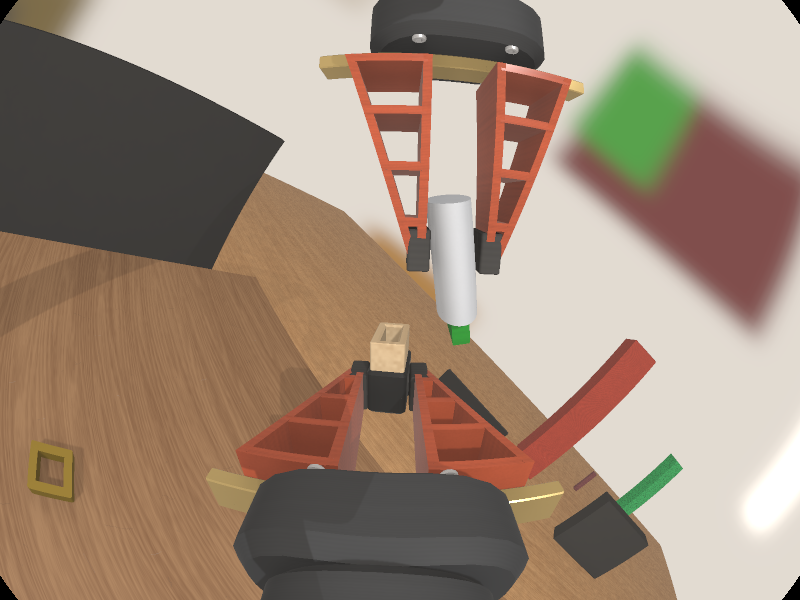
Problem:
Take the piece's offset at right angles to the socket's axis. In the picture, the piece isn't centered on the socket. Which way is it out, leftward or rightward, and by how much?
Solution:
Rightward, 32 mm

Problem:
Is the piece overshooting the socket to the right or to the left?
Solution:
right

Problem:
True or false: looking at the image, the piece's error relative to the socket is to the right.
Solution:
True

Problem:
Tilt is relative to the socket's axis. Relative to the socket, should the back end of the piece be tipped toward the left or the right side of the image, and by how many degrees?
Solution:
Toward the right side, 9 degrees

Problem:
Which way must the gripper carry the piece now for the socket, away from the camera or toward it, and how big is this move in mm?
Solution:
Away from the camera, 3 mm.

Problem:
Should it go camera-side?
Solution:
No.

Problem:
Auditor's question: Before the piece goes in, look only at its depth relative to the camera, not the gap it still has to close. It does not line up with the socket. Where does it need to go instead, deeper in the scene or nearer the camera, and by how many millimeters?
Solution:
Deeper in the scene, 3 mm

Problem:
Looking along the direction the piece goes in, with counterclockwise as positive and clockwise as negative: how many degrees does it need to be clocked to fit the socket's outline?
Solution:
-5°

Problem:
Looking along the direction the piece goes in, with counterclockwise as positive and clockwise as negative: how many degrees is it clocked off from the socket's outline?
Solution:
5°

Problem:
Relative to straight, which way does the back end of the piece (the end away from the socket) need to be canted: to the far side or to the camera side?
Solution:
Far side

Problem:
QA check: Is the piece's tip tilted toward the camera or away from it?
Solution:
The tip is tilted 11° away from the camera.

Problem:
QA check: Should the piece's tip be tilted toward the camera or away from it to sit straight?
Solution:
The tip should be tilted 11° toward the camera.
